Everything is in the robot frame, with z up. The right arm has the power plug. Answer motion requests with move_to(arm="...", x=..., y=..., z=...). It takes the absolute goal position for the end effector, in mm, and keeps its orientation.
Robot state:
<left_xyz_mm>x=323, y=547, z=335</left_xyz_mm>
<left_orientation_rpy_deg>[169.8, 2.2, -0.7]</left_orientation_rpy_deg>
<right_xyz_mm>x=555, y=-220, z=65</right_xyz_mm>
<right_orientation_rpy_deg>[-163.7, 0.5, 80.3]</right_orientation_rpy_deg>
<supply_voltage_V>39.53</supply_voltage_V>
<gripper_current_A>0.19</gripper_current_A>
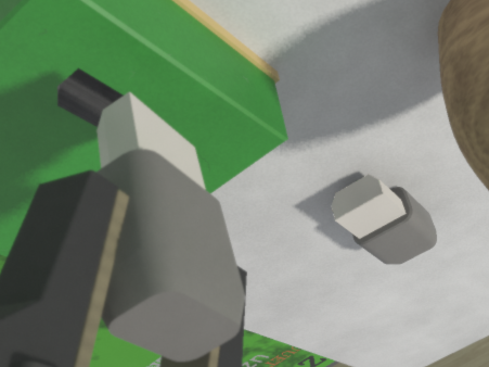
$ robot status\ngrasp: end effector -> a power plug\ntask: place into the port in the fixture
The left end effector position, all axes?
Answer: x=323, y=547, z=335
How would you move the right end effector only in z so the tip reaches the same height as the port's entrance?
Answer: move_to(arm="right", x=555, y=-220, z=50)
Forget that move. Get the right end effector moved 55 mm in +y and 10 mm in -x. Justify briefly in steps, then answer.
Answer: Now at x=555, y=-220, z=65
Move by x=-10, y=55, z=0
x: 555 - 10 = 545
y: -220 + 55 = -165
z: 65 + 0 = 65
Final answer: move_to(arm="right", x=545, y=-165, z=65)
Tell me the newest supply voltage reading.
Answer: 39.53 V
